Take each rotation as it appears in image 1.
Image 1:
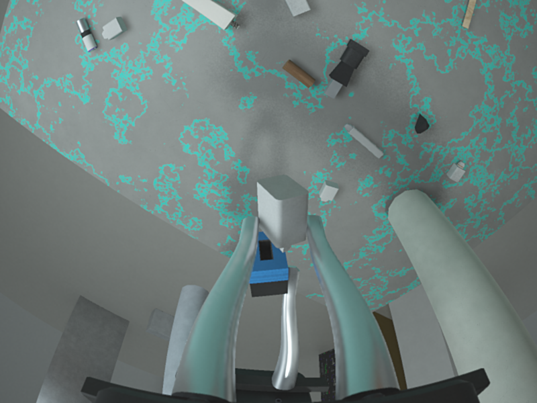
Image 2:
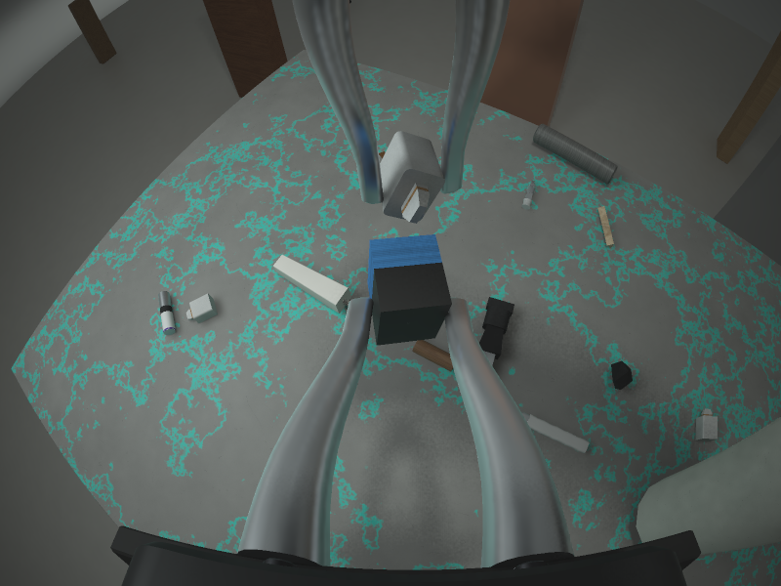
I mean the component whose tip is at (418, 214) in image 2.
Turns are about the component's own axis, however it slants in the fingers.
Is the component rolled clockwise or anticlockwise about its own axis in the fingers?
Anticlockwise
